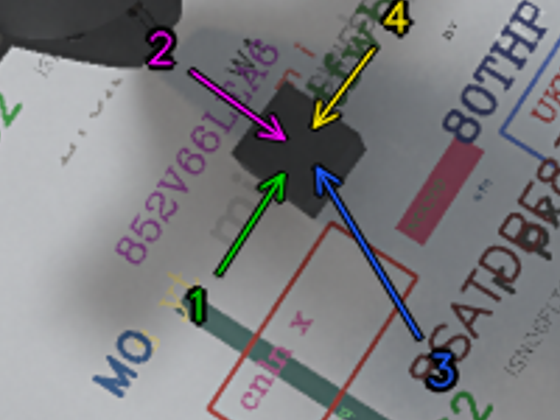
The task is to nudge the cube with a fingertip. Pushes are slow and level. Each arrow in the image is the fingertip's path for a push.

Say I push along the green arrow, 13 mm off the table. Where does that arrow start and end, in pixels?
From (218, 273) to (282, 174)

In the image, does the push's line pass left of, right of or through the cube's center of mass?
Through it

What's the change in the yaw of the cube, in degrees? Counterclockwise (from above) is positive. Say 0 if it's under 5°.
0
